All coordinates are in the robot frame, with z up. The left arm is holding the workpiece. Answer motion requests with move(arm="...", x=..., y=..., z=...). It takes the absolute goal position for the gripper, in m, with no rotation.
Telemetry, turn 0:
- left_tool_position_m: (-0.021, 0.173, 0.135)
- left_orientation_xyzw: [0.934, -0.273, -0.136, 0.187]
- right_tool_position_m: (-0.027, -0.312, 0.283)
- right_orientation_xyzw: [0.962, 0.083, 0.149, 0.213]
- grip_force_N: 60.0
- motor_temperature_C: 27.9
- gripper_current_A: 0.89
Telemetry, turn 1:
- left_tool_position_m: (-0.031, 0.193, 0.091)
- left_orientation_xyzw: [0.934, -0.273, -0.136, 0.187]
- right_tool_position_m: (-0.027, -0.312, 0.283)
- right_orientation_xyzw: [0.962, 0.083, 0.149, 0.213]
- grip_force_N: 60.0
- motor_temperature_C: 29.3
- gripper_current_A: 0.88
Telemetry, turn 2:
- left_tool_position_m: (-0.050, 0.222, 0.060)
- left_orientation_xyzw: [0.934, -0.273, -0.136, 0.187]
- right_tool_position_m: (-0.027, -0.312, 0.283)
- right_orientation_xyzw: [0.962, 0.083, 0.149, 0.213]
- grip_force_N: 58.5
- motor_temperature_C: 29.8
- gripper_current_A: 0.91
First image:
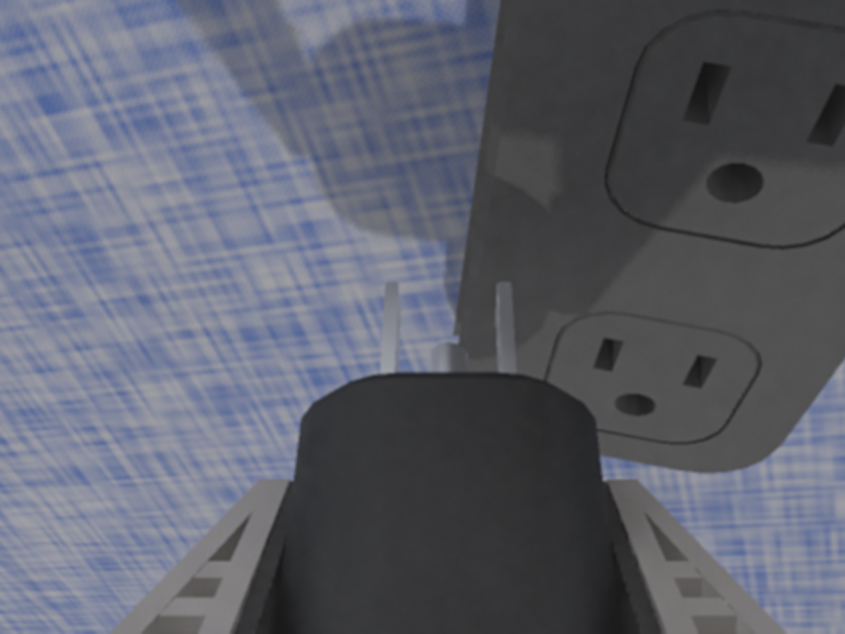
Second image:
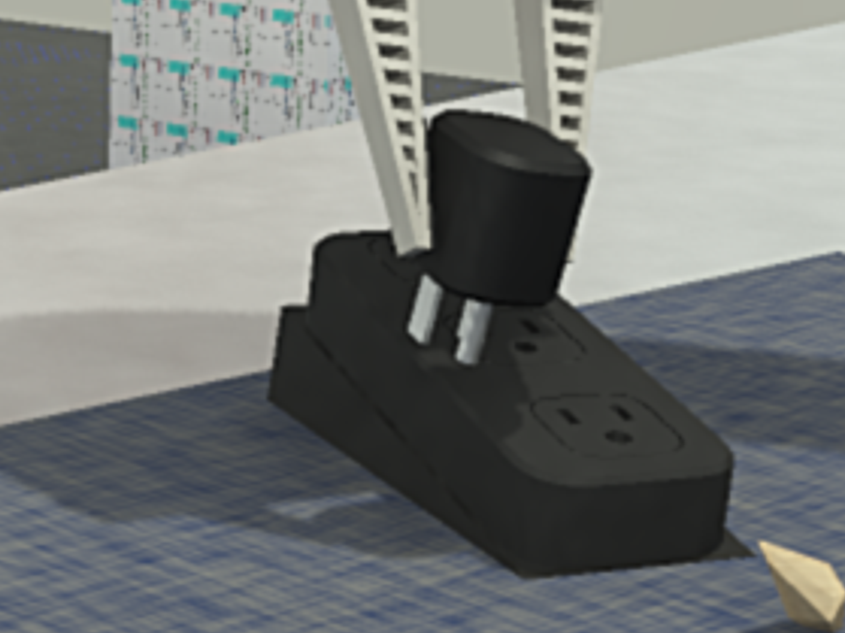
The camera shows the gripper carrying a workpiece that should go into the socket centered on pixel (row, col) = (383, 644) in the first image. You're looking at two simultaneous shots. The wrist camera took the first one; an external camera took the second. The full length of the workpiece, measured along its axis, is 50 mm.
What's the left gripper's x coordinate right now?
-0.050

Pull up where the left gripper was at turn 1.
(-0.031, 0.193, 0.091)
